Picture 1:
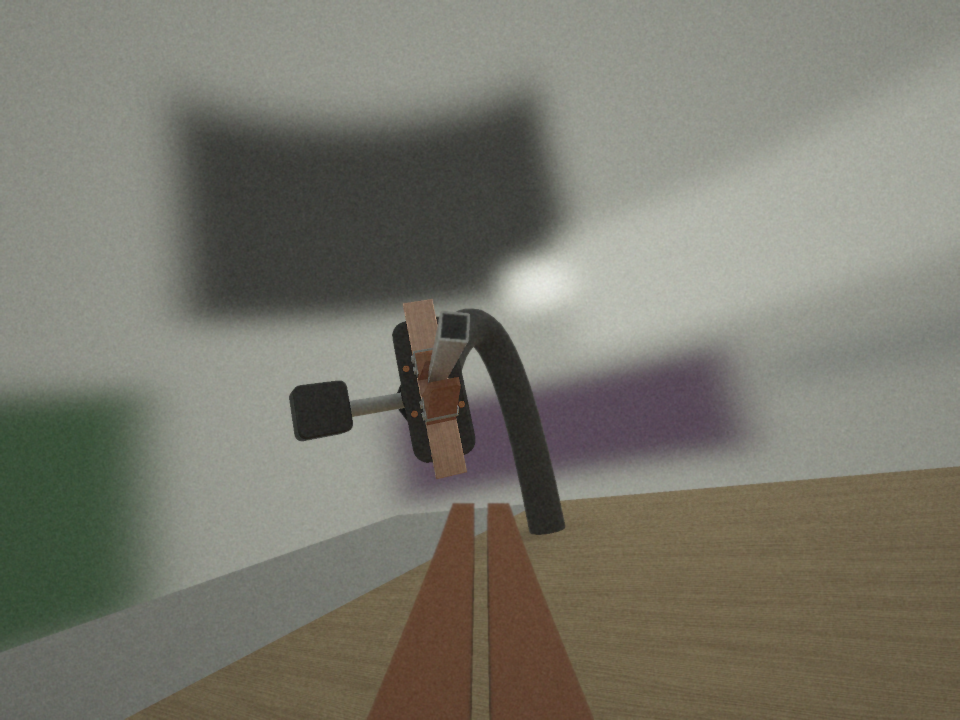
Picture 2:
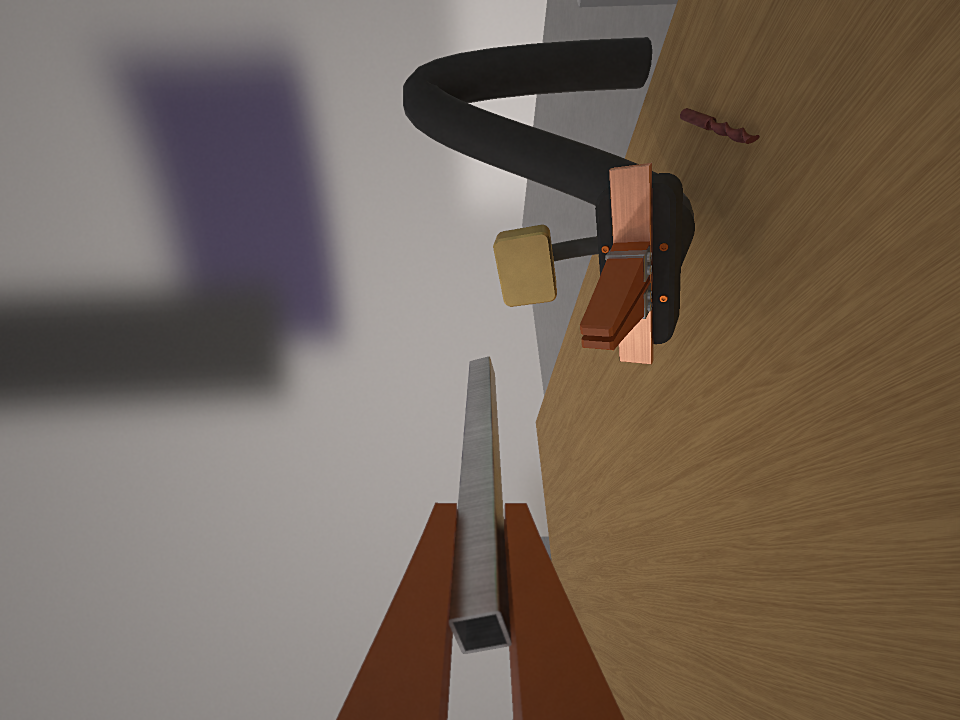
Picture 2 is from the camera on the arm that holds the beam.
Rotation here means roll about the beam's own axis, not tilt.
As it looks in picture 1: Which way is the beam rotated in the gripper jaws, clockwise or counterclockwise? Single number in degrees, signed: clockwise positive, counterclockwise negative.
+15.7
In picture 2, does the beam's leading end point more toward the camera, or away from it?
Away
